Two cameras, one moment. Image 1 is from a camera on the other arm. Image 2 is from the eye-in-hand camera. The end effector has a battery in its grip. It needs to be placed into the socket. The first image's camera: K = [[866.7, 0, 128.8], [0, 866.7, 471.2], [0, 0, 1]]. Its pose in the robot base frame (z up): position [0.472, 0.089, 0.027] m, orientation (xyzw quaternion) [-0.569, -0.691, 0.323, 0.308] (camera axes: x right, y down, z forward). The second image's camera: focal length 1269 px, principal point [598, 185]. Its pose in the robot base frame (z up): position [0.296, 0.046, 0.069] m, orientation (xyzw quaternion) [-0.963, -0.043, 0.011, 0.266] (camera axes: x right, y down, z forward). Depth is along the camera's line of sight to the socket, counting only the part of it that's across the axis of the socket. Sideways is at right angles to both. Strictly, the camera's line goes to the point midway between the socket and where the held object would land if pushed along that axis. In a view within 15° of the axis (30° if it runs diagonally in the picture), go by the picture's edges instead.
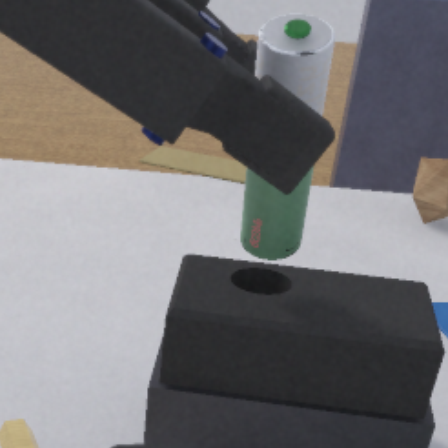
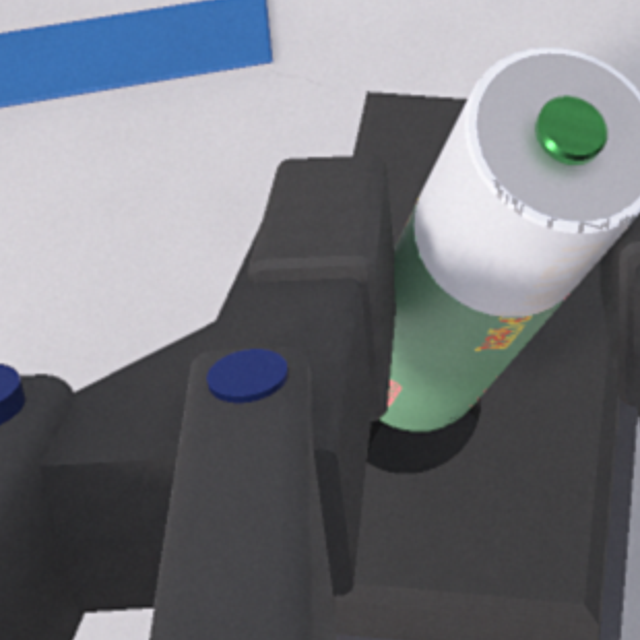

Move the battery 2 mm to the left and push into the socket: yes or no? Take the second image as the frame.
No. Tilt the battery's rear end 16° to the left and 11° further from the camera, pivoting on its tip. Then make that move, and guide it straight in.
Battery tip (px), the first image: [270, 240]
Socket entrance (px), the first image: [261, 280]
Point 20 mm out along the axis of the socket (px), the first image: [274, 200]
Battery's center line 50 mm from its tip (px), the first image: [297, 32]
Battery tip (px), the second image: [416, 362]
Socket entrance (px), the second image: [411, 406]
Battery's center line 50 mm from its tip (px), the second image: [568, 134]
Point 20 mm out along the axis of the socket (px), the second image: [384, 329]
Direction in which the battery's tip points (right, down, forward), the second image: [-0.33, 0.43, 0.84]
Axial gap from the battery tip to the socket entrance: 11 mm
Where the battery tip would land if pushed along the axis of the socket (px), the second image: [428, 402]
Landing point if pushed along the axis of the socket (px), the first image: [263, 284]
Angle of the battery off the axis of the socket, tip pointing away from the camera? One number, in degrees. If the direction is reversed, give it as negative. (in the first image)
19
